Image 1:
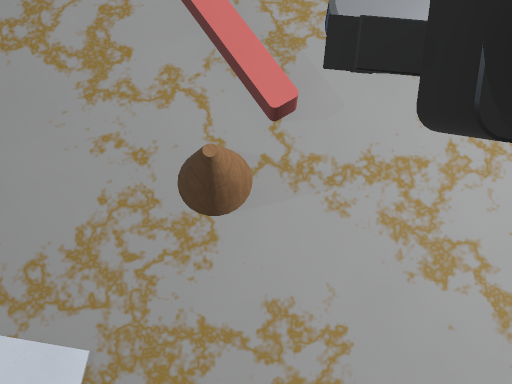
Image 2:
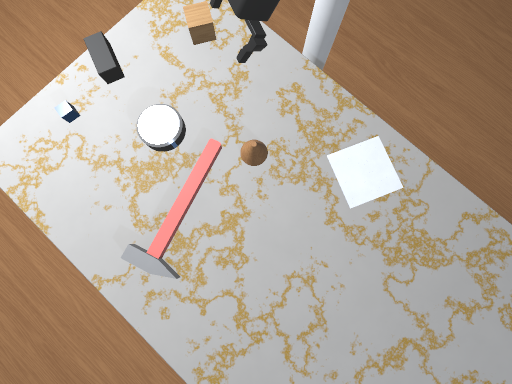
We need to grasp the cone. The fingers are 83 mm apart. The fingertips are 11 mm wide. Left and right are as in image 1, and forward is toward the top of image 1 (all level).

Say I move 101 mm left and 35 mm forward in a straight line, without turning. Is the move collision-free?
Yes
